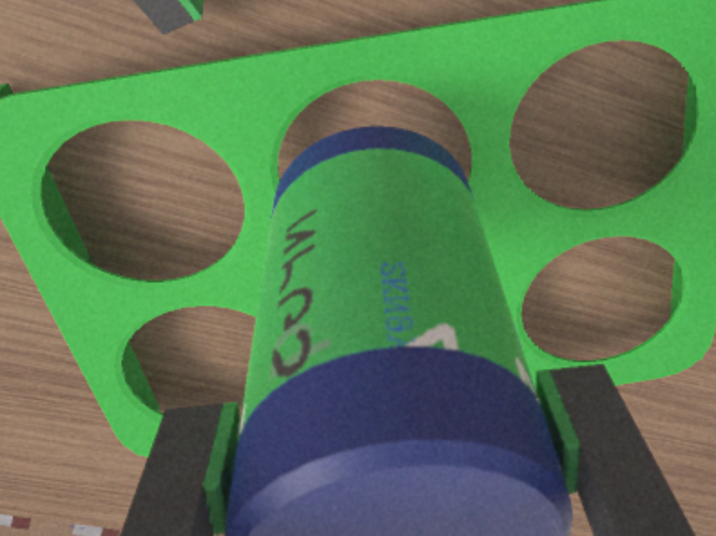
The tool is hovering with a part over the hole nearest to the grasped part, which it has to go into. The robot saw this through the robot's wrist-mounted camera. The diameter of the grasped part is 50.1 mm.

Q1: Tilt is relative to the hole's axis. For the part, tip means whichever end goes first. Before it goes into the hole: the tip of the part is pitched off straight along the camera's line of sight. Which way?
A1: Toward the lens
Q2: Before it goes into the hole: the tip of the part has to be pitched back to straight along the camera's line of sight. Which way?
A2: Away from the lens
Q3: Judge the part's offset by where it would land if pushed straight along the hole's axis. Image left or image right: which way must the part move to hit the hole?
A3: Image right
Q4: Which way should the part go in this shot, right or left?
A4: It should go right.
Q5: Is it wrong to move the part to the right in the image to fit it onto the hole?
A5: No
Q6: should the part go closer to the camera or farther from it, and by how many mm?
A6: farther from the camera, 5.3 mm
